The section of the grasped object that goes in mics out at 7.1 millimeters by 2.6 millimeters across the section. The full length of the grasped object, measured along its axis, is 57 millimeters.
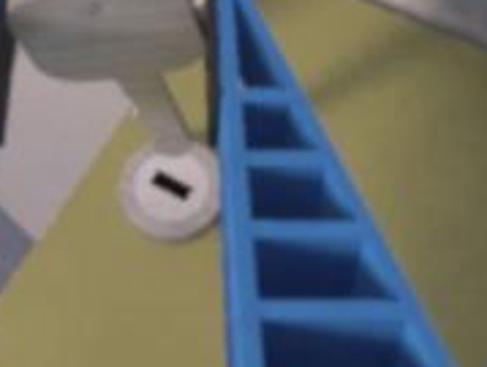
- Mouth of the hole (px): (171, 185)
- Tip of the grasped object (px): (175, 150)
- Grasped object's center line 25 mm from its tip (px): (141, 86)
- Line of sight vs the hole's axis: 28°
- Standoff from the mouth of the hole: 9 mm
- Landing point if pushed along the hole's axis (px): (178, 174)
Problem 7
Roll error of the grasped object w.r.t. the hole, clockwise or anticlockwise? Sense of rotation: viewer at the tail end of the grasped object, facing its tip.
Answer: Anticlockwise
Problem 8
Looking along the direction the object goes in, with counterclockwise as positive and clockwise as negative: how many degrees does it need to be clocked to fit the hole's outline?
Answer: -31°
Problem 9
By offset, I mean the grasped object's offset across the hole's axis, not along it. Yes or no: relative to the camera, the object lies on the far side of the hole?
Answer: Yes
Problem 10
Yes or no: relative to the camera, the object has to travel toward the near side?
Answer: Yes
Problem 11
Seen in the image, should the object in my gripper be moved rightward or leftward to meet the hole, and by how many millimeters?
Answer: Leftward, 2 mm
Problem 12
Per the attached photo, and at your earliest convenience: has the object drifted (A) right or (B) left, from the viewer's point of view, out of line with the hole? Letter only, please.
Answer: A
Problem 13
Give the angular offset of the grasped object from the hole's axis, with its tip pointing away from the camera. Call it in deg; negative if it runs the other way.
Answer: 5
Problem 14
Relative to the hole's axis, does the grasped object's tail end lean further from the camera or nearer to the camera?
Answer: Nearer
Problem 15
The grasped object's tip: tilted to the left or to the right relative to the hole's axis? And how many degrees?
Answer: Right, 9°
